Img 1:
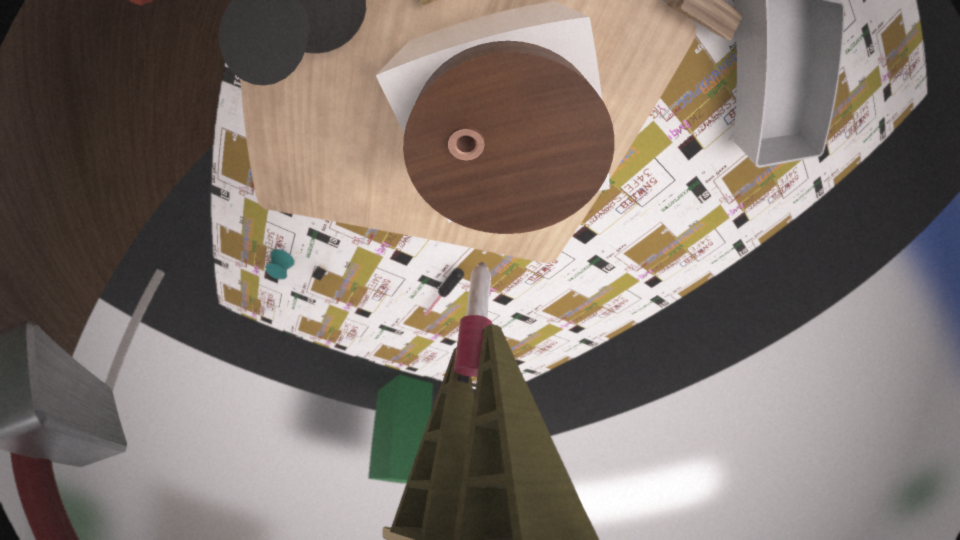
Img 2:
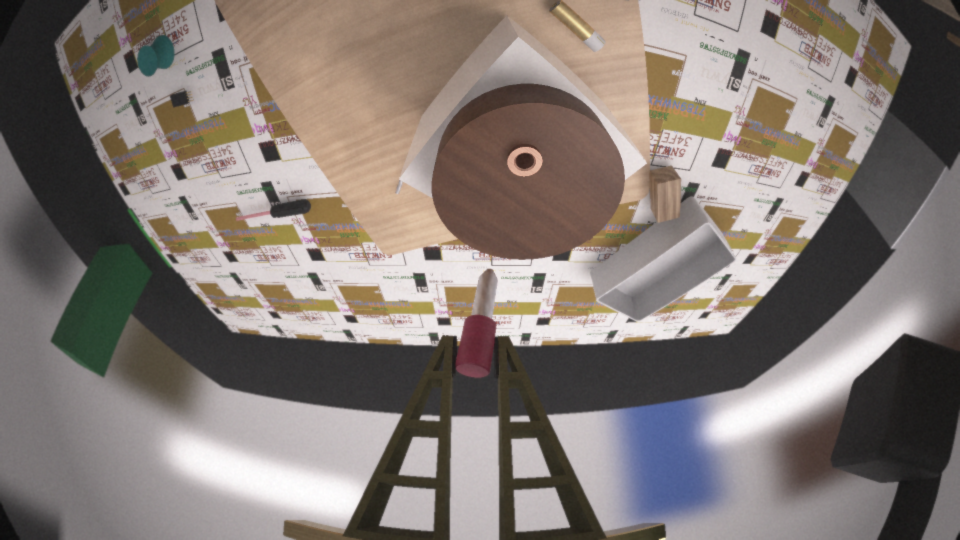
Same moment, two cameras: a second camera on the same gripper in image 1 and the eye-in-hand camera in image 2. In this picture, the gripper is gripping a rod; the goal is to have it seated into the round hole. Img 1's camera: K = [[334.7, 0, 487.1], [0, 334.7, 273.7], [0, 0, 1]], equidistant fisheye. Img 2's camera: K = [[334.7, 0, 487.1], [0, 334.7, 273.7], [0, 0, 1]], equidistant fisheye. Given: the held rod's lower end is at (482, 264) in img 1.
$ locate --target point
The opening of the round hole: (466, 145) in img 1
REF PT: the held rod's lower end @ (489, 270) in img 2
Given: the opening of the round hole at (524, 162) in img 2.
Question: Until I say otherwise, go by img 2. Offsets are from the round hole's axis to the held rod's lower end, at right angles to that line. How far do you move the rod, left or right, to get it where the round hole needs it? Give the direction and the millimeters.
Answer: 21 mm right

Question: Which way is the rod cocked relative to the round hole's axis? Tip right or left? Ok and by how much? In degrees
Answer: 8.3 degrees right

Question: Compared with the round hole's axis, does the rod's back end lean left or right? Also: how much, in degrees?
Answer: 8.3 degrees left

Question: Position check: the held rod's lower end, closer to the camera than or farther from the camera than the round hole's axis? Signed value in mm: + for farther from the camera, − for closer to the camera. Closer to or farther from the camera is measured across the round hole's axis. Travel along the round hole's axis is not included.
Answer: +20

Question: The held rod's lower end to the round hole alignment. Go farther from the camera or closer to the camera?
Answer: closer
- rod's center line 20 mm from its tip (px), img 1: (477, 305)
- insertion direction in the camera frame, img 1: [-0.01, -0.78, 0.63]
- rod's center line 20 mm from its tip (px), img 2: (483, 308)
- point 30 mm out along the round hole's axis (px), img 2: (531, 197)
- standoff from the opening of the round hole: 54 mm
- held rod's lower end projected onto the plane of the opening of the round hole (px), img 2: (488, 195)
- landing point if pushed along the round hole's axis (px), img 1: (482, 189)
